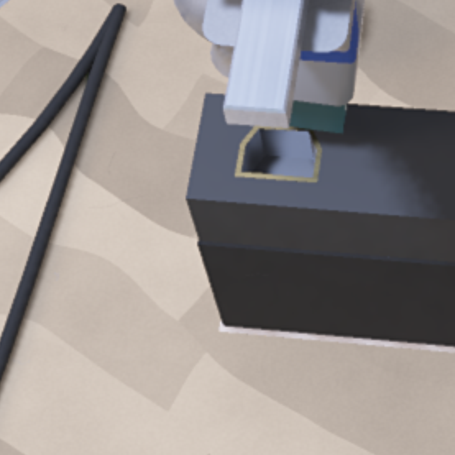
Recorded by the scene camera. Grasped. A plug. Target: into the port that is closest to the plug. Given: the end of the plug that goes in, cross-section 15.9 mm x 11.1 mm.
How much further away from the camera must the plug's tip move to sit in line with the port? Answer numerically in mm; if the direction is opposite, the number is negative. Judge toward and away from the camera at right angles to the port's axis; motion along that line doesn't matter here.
-5
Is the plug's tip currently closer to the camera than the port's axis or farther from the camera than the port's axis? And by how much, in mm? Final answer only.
5 mm farther
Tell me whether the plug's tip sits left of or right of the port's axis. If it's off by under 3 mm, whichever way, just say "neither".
right
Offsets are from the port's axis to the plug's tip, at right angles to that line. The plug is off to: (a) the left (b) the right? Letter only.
b
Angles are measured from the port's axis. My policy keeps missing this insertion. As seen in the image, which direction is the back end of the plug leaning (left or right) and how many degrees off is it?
Right, 7 degrees
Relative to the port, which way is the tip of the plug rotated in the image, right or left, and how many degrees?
Left, 7 degrees
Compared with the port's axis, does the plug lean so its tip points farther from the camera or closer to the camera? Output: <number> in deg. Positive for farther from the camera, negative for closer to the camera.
-1
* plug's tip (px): (310, 108)
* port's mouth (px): (280, 152)
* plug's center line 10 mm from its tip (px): (311, 83)
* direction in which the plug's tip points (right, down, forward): [-0.04, 0.55, 0.84]
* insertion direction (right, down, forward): [0.08, 0.51, 0.85]
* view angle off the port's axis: 29°
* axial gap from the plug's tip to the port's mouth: 7 mm
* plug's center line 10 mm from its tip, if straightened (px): (306, 85)
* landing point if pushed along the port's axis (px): (313, 124)
